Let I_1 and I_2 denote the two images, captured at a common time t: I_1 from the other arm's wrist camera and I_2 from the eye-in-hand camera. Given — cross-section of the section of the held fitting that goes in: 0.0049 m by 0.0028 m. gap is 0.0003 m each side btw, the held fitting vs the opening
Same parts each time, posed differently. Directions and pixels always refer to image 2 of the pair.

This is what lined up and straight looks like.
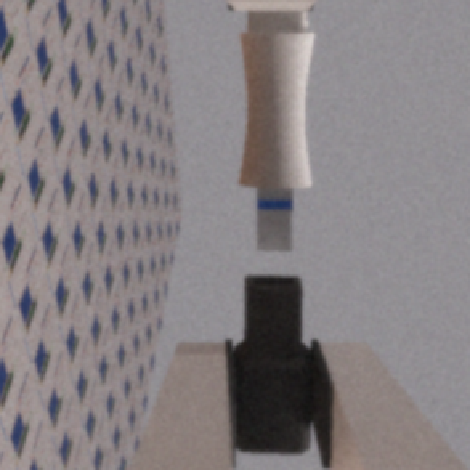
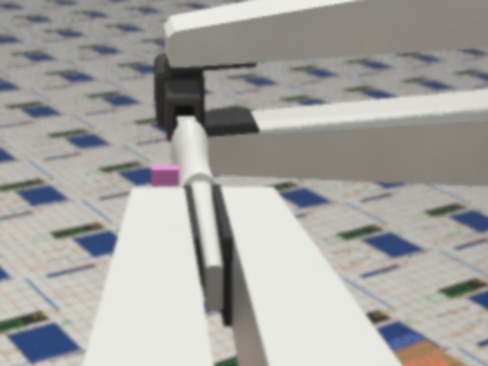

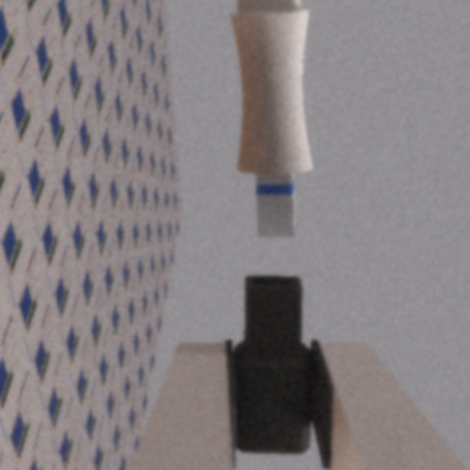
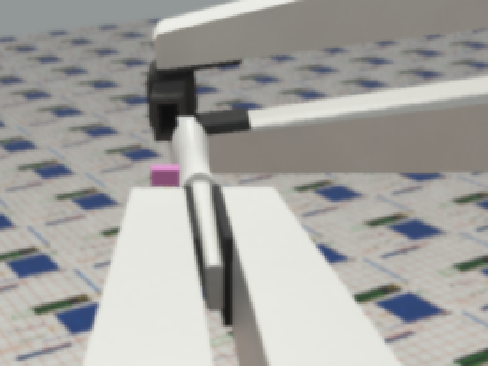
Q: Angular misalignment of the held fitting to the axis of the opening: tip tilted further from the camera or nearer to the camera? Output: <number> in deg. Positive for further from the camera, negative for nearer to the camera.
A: -2
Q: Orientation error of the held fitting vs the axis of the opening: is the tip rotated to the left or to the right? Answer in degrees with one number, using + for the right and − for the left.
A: -5
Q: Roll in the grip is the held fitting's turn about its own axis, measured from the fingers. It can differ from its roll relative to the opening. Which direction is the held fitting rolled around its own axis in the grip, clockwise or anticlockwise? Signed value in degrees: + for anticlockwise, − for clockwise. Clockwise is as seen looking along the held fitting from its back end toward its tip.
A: 0
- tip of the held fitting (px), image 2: [185, 130]
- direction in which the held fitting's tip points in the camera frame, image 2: [0.00, -0.18, 0.98]

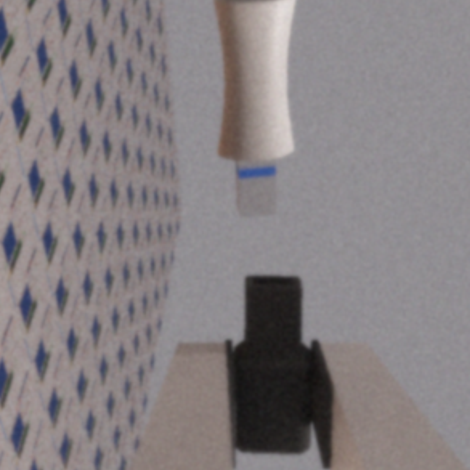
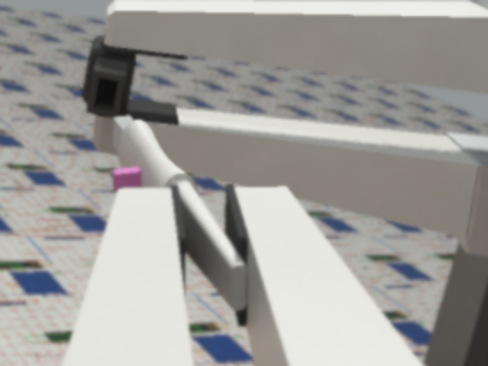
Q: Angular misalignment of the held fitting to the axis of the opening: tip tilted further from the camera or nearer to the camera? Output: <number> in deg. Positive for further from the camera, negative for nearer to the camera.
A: -2
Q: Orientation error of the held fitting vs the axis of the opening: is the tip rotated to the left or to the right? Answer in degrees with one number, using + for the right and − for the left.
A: -17
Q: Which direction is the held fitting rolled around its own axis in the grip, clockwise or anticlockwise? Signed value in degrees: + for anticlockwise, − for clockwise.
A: -1
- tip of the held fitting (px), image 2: [121, 130]
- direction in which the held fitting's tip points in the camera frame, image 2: [-0.27, -0.19, 0.94]

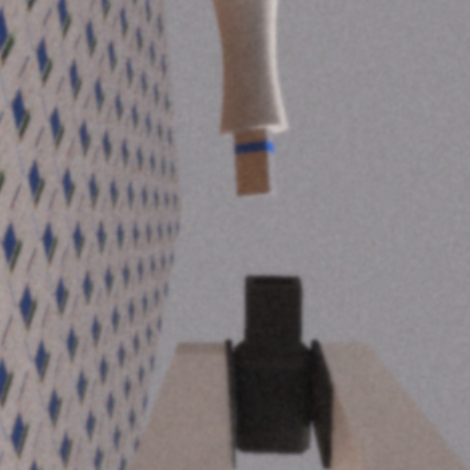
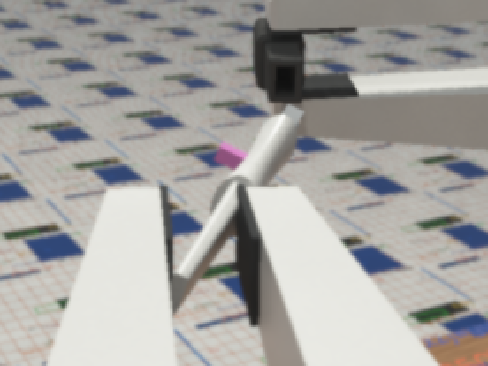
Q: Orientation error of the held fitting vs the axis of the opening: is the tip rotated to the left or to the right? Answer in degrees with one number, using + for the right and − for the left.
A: +20
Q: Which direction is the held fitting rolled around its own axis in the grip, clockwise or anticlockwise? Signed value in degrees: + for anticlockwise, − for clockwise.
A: -18
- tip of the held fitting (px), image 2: [291, 119]
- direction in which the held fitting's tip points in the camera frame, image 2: [0.41, -0.25, 0.88]
